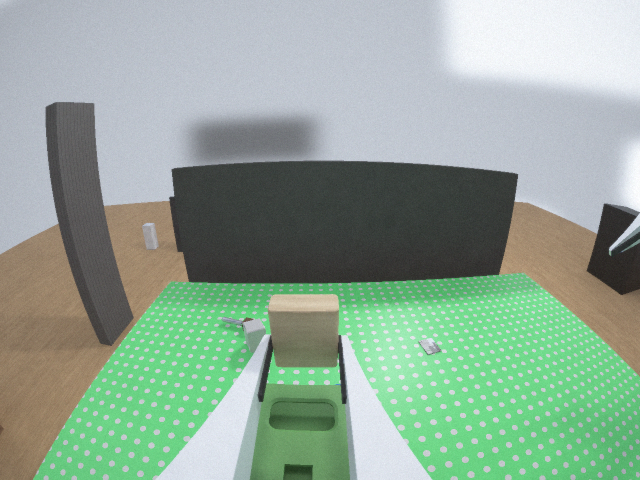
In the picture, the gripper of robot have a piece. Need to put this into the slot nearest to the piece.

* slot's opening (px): x=301, y=414
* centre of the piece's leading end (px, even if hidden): x=306, y=358
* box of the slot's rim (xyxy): [267, 399, 335, 429]
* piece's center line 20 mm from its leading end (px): x=305, y=328
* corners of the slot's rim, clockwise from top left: x=271, y=399, x=334, y=400, x=335, y=429, x=267, y=427
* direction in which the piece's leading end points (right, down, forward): [0.01, 0.93, 0.36]
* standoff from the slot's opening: 43.2 mm
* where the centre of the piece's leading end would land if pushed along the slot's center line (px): x=308, y=406
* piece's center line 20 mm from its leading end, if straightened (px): x=305, y=328
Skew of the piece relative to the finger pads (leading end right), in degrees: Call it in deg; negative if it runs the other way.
1
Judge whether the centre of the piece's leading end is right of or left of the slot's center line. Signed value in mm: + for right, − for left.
4.4
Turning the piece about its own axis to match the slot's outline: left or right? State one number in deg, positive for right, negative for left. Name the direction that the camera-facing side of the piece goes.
-1
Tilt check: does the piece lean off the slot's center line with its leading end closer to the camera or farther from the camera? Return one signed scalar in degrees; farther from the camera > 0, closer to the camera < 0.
0
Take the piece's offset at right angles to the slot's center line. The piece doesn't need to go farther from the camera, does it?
No, it doesn't.
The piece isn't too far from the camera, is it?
Yes, it is.
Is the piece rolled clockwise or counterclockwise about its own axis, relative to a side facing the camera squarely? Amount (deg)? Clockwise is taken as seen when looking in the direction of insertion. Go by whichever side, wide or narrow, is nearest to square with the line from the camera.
4 degrees clockwise
